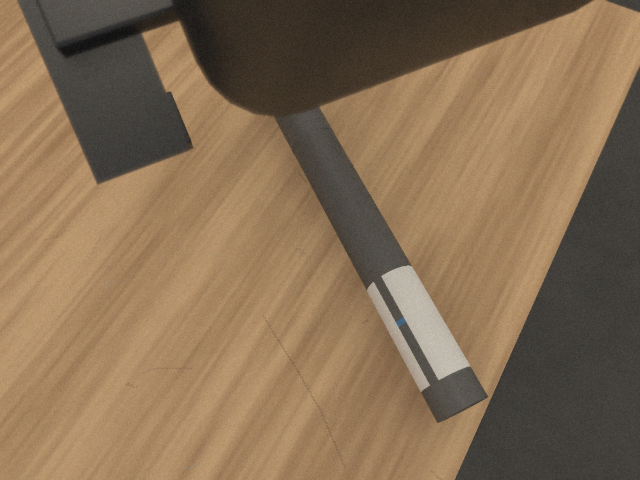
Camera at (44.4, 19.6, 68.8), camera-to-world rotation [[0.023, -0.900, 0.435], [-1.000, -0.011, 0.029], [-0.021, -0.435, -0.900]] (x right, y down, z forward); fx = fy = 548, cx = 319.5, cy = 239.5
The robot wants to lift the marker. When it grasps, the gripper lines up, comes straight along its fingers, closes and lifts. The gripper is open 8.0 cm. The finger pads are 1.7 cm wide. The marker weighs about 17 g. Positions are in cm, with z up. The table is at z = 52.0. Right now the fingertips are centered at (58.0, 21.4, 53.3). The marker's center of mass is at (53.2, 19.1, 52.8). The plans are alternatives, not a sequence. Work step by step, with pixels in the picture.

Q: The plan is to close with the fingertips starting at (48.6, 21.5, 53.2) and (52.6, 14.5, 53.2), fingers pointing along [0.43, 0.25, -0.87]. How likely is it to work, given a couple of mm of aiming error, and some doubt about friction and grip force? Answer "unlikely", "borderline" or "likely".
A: Open fingertips: (271, 342) and (496, 222)
Their height above the table: 1.2 cm
Way in: clear.
The fingers overlap it by 1.0 cm from their tips.
Width at the pads: 1.5 cm
Once gripped, the pads press on it about 10° from head-on.
Weight: about 17 g
Center of mass: (351, 210)
The pads can hold that.
Answer: likely

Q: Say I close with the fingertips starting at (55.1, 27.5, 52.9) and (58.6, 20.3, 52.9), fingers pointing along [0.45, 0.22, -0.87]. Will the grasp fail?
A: Open fingertips: (112, 159) and (321, 83)
Their height above the table: 0.9 cm
Way in: clear.
The fingers overlap it by 1.4 cm from their tips.
Width at the pads: 1.7 cm
Once gripped, the pads press on it about 10° from head-on.
Weight: about 17 g
Center of mass: (351, 210)
The pads can hold that.
Answer: No.

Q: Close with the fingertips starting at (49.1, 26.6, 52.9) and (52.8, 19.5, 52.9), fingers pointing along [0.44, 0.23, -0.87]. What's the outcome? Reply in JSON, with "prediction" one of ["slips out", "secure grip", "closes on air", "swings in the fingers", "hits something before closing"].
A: Open fingertips: (102, 327) and (339, 220)
Their height above the table: 0.9 cm
Way in: a finger hits the marker at (369, 237).
Answer: {"prediction": "hits something before closing"}
